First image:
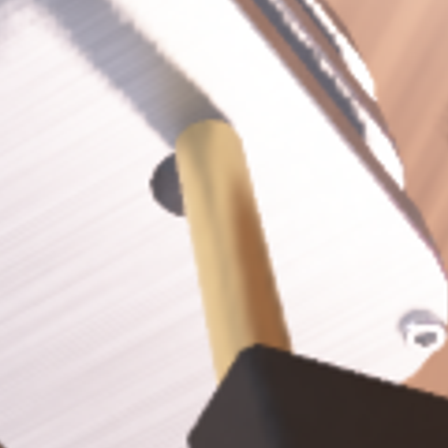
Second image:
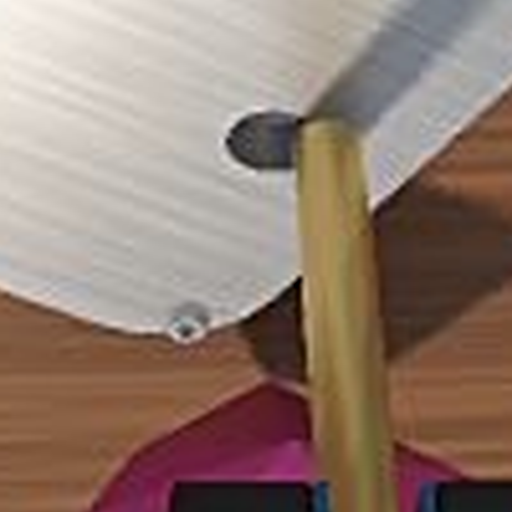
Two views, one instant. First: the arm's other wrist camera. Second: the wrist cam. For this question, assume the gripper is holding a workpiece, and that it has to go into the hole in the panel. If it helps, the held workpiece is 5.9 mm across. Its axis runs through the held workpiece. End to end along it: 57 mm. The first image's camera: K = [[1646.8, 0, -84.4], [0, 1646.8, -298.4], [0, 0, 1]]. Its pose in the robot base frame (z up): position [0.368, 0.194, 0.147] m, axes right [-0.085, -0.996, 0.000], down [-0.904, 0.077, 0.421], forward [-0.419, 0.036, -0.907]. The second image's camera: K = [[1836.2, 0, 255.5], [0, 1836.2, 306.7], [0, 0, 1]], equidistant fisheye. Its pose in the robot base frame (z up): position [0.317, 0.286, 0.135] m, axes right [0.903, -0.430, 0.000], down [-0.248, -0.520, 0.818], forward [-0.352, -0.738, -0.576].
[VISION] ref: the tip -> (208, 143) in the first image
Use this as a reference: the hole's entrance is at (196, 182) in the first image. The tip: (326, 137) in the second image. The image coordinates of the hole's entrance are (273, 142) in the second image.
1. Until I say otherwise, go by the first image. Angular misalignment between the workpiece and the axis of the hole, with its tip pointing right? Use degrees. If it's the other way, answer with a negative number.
1
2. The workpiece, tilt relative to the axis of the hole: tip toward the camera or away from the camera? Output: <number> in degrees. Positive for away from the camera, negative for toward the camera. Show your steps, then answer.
If it were straight, the workpiece would be seen about 41° from end-on
It's seen about 37° from end-on
Its tail end leans 41 - 37 = 4° toward the camera, so its tip points away from the camera
So: 4
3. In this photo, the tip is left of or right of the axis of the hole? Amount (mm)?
Right, 1.8 mm
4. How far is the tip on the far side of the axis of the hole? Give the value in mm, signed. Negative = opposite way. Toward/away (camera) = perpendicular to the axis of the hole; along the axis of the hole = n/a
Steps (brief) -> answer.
The first image: tip at (208, 143), hole at (196, 182)
The second image: tip at (326, 137), hole at (273, 142)
Let g be the gap along the axis, d the offset away from the first image's camera, and s the offset to the right in the first image
s ≈ 1.8 mm
In the first image it looks -2.9 mm out along the axis: 0.67 g + 0.74 d - 0.01 s = -2.9
In the second image it looks 4.5 mm across the axis (right is positive): -0.83 d + 0.56 s = 4.5
Solving: g = 0.3 mm, d = -4.2 mm
So: -4.2
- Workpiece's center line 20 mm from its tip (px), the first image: (242, 308)
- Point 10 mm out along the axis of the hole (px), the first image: (214, 265)
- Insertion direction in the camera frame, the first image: [0.00, -0.42, 0.91]
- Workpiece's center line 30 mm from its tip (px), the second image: (352, 431)
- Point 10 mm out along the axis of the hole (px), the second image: (274, 235)
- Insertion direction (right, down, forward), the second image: [0.00, -0.82, 0.58]
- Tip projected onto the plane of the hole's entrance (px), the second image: (326, 135)
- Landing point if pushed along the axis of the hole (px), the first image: (207, 141)
